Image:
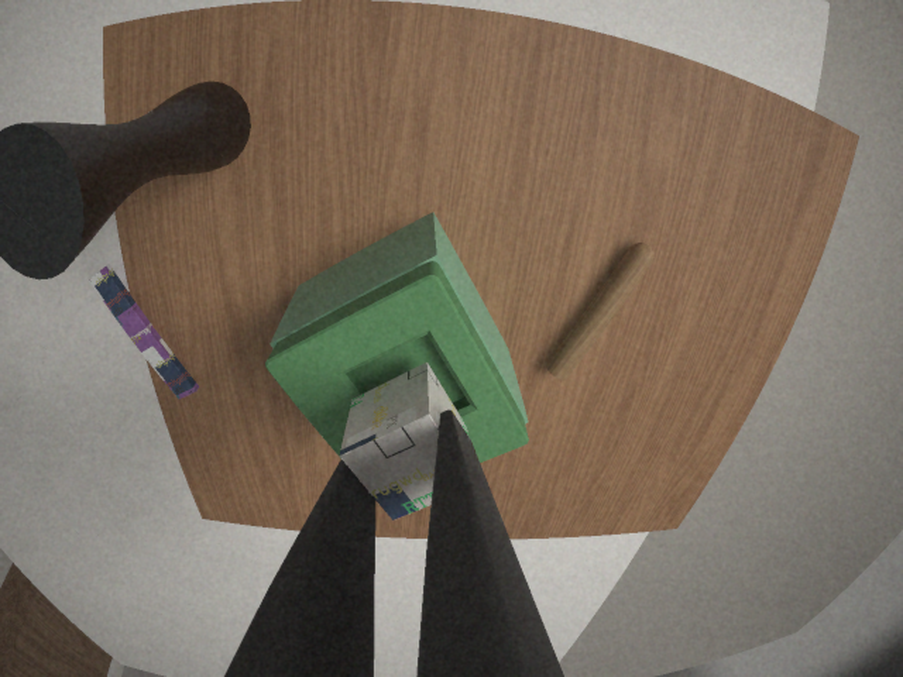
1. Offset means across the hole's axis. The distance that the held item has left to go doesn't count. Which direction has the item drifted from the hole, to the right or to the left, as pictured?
It has drifted to the right.
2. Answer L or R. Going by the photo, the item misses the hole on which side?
R
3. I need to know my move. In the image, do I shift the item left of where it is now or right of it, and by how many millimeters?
Left of it, 1.3 mm
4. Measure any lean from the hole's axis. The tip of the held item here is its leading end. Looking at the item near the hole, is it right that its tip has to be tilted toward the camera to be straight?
Yes
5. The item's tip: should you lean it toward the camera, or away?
toward
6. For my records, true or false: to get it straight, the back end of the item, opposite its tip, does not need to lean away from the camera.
False
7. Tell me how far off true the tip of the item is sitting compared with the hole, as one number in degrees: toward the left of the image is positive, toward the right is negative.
2°
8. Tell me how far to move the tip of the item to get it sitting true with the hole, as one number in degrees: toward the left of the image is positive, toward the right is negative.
-2°
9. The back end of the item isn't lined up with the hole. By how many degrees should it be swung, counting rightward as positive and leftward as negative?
-2°
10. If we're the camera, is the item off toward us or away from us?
away from us
